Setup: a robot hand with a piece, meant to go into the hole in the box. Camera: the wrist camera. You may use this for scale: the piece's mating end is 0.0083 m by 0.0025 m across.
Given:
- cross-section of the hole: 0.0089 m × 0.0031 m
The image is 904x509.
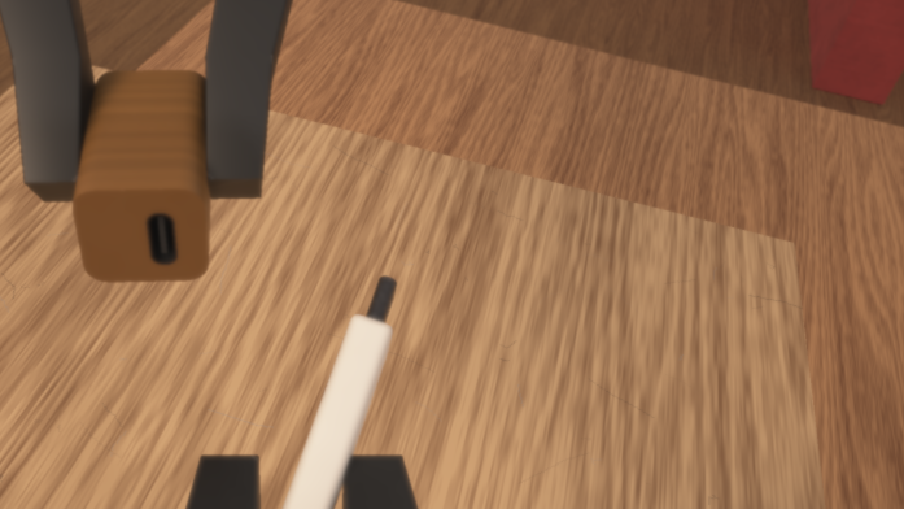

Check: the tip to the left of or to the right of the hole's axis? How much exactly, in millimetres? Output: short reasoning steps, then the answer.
Tip at [387, 286], hole at [162, 239]
Gap along the axis ≈ 1.8 mm
Pushed straight in, it lands at [385, 277]
Its miss has a component of 221.5 px to the right
Scale that way ≈ 7.31 px/mm
Offset = 221.5 / 7.31 = 30.3 mm
=> right, 30.3 mm
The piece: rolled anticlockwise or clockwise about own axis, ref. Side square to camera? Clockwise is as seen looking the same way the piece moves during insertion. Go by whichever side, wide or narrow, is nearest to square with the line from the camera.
anticlockwise
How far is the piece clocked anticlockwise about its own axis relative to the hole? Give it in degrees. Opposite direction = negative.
-1
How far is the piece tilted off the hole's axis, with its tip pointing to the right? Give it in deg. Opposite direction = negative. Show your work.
Tip at [387, 286]
30 mm back along its center line: [314, 494]
If it were straight, that would be at [417, 473]
The difference has a component of 96.5 px to the left
At about 8.19 px/mm, that's 96.5 / 8.19 = 11.8 mm
Its tail end leans asin(11.8 / 30) = 23° that way, so its tip points to the right
=> 23
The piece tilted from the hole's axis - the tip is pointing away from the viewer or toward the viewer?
toward
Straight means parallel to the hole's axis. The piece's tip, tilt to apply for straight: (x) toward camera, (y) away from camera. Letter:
y
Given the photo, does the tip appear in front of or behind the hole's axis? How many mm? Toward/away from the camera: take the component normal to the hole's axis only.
behind, 9.2 mm
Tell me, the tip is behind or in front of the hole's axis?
behind
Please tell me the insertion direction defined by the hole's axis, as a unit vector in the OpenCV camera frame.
[-0.04, -0.70, 0.72]
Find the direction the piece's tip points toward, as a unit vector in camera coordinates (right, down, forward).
[0.35, -0.87, 0.34]
